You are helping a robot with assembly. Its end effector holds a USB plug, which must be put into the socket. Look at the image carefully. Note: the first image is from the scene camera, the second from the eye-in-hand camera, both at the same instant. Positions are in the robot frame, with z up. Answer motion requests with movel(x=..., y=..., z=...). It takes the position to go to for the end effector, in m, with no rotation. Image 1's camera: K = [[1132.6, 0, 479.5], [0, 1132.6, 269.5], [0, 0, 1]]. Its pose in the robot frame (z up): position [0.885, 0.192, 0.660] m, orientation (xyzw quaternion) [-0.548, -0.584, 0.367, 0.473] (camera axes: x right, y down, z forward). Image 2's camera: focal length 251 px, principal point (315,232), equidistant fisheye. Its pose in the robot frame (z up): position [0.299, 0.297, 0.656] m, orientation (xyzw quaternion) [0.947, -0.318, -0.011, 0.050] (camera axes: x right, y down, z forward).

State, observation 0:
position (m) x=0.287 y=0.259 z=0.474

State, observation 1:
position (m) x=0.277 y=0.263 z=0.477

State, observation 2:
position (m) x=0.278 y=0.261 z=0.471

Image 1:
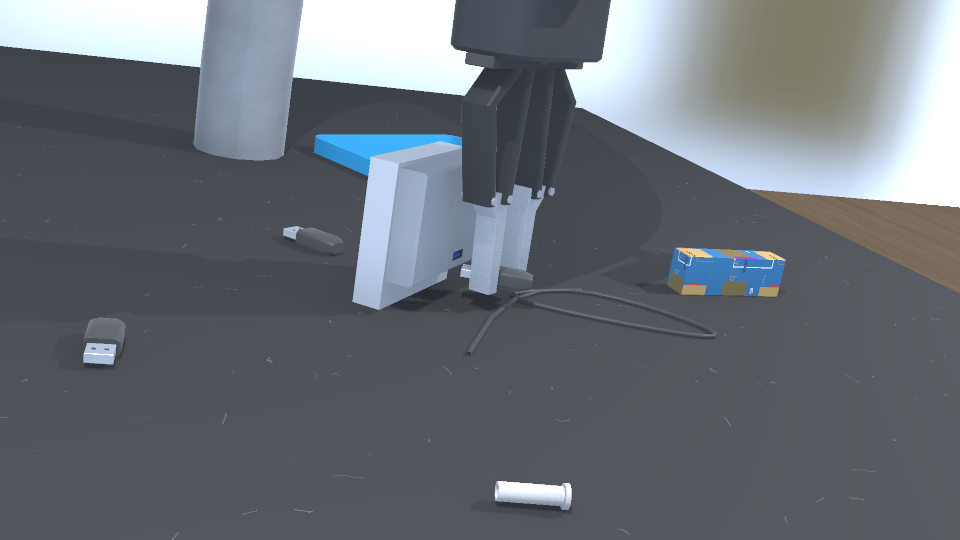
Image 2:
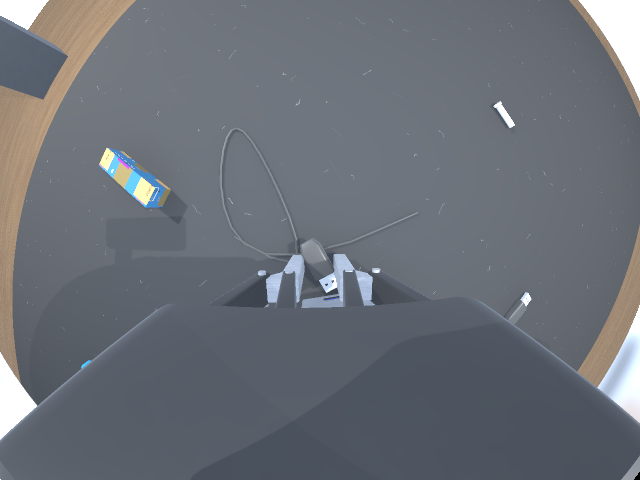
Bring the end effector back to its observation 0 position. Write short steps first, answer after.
Now at x=0.278 y=0.261 z=0.471
Move by x=0.009 y=-0.002 z=0.003
x: 0.278 + 0.009 = 0.287
y: 0.261 - 0.002 = 0.259
z: 0.471 + 0.003 = 0.474
Answer: movel(x=0.287, y=0.259, z=0.474)
